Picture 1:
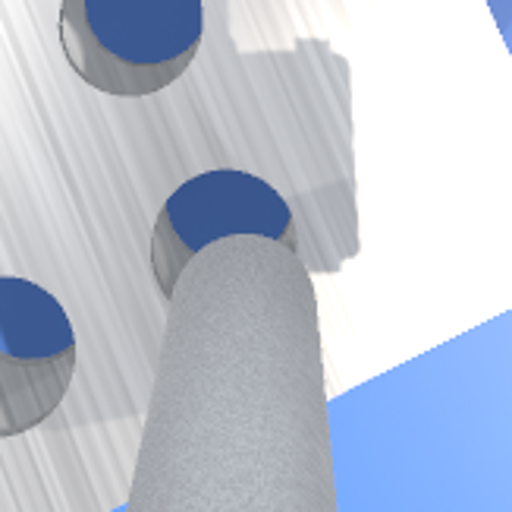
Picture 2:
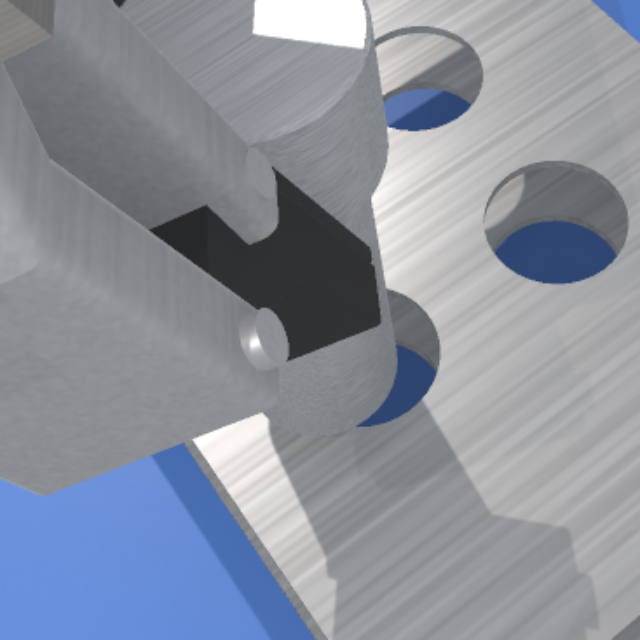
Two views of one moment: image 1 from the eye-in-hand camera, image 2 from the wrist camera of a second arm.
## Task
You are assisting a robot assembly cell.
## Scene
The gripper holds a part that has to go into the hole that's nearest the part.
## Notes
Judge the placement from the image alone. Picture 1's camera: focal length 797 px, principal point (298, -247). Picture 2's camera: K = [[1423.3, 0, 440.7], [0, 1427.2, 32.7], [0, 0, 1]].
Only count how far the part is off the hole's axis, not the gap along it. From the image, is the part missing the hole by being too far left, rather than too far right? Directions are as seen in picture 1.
No

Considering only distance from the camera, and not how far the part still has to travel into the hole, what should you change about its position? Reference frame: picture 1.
Move it closer to the camera
